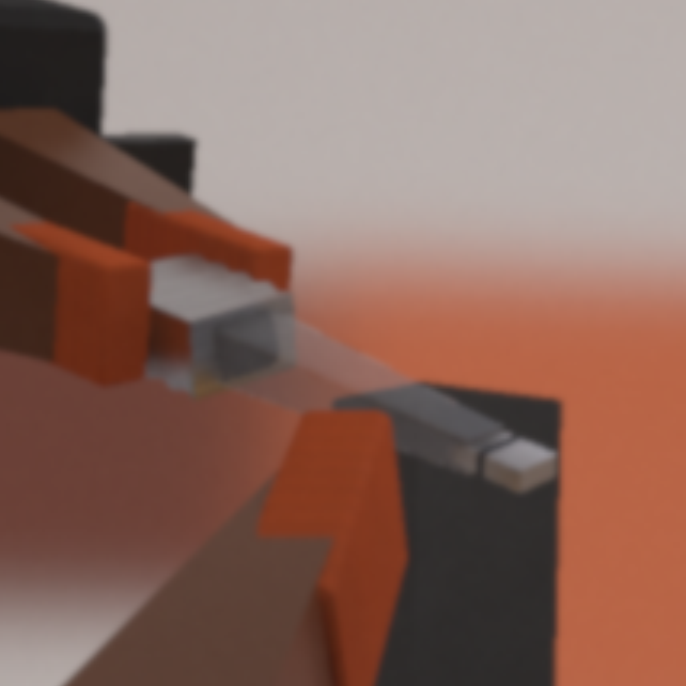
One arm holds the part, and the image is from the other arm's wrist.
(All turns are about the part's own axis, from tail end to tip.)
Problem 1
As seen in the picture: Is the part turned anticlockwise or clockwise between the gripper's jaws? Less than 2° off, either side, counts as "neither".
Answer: Anticlockwise

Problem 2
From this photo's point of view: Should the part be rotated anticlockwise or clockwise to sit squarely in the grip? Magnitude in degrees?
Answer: Clockwise, 8°

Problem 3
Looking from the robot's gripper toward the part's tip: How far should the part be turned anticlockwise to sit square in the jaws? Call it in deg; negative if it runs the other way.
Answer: 8
